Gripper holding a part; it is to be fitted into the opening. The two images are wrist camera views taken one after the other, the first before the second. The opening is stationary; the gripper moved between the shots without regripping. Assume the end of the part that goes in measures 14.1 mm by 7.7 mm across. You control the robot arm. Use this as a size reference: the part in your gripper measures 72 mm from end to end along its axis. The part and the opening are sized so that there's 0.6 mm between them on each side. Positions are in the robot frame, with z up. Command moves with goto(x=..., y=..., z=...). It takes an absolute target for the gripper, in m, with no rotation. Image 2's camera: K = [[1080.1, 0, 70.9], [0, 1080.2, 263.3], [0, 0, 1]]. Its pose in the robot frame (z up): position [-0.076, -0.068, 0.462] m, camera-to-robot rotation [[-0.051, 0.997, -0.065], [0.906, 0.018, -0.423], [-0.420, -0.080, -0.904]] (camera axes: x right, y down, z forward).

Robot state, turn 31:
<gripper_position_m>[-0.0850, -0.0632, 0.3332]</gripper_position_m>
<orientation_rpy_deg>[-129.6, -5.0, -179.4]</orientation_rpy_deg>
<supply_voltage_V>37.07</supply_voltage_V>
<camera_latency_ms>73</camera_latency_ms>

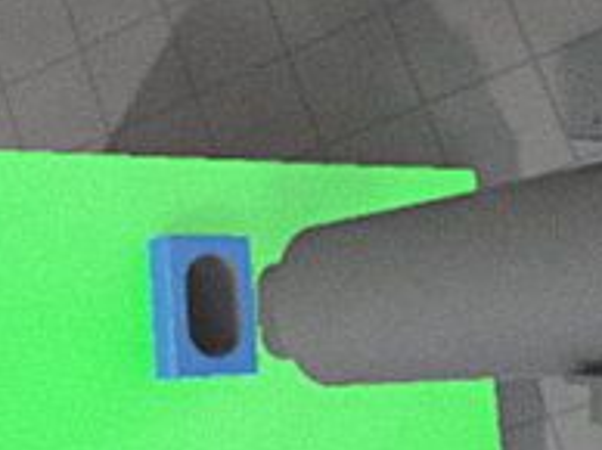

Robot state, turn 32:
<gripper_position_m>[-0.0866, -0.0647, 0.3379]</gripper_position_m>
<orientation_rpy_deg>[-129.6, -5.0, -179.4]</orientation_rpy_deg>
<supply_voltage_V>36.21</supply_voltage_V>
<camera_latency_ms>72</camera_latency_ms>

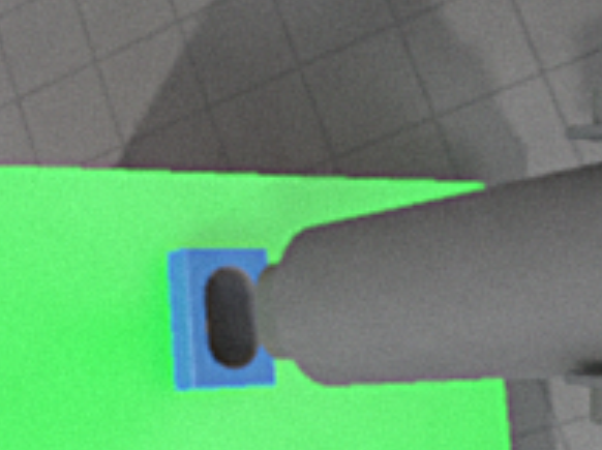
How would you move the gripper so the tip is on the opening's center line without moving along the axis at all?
goto(x=-0.0868, y=-0.0646, z=0.3377)
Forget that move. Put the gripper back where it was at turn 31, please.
goto(x=-0.0850, y=-0.0632, z=0.3332)
